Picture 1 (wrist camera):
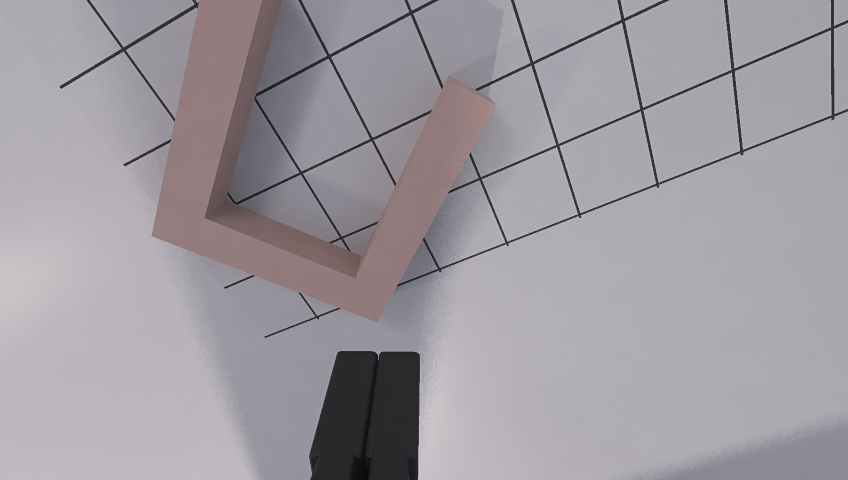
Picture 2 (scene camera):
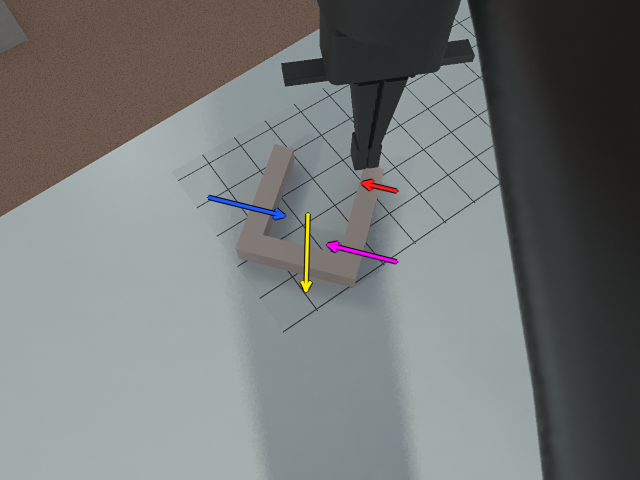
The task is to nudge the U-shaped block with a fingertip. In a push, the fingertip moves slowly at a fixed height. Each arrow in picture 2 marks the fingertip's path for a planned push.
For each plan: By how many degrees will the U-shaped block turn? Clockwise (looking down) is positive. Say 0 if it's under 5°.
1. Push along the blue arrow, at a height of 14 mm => 0
